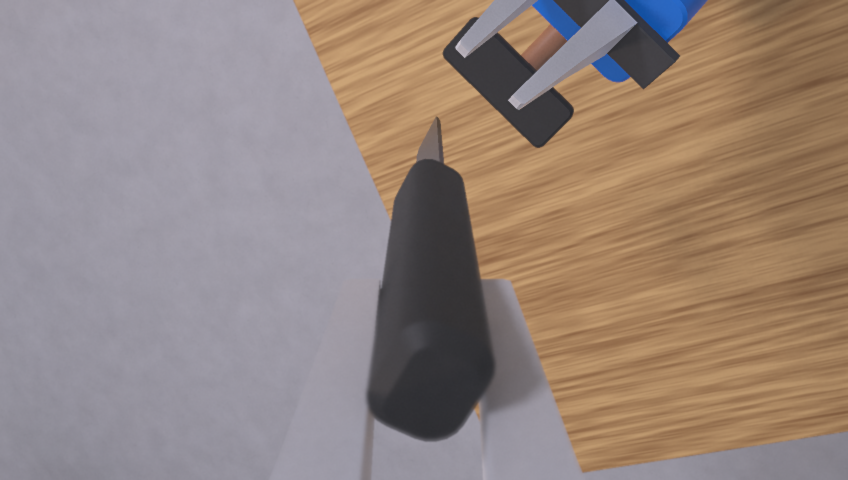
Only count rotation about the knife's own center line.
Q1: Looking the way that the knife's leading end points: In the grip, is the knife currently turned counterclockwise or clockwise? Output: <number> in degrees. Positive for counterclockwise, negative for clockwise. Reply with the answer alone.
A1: -28
